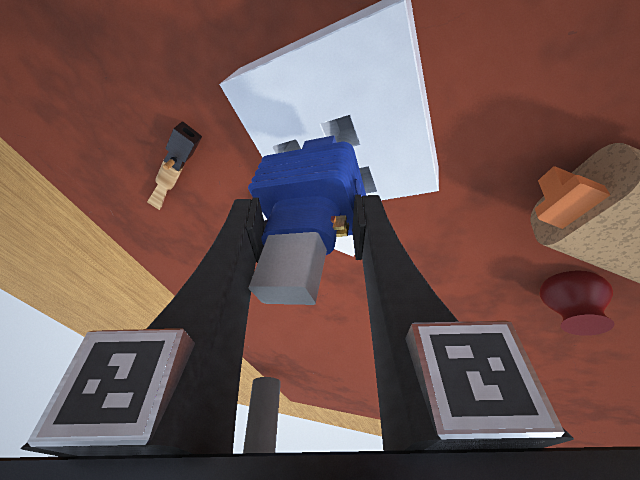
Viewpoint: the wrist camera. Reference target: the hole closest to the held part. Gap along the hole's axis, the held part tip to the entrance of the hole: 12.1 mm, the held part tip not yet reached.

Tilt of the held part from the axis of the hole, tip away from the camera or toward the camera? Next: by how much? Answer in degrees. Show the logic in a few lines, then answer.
Tip at (324, 150)
50 mm back along its center line: (296, 244)
If it were straight, that would be at (285, 235)
The difference has a component of 4.5 px away from the camera
At about 2.0 px/mm, that's 4.5 / 2.0 = 2.2 mm
Its tail end leans asin(2.2 / 50) = 3° that way, so its tip points toward the camera
=> 3° toward
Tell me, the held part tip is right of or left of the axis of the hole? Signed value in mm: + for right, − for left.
-3.3
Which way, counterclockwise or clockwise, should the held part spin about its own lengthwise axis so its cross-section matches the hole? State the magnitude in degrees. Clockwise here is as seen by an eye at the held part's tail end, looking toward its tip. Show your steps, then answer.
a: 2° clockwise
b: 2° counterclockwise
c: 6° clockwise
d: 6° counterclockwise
Across its tip, its midline runs from (310, 153) to (338, 148)
Matched to the hole, that would run from (311, 154) to (337, 146)
So it's rolled about 6° clockwise
=> d
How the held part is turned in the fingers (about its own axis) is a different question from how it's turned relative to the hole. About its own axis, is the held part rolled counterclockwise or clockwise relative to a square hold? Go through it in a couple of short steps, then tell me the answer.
Across its tip, its midline runs from (310, 153) to (338, 148)
Square in the fingers, that would run from (310, 149) to (338, 151)
So it's rolled about 17° counterclockwise
=> counterclockwise
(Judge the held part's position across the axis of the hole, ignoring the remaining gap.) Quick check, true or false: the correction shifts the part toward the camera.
True
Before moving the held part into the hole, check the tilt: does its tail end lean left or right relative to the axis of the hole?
right
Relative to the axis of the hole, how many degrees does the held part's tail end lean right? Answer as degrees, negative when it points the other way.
5
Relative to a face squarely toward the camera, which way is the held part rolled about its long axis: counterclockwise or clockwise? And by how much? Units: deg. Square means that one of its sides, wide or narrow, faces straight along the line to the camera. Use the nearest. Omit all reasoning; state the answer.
31° counterclockwise
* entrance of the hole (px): (340, 134)
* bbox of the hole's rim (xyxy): [320, 115, 359, 151]
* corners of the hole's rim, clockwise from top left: (320, 124), (349, 115), (359, 144), (331, 151)
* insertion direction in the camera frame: [0.25, -0.72, 0.65]
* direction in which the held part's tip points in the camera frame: [0.18, -0.78, 0.60]
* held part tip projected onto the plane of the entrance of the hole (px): (330, 136)
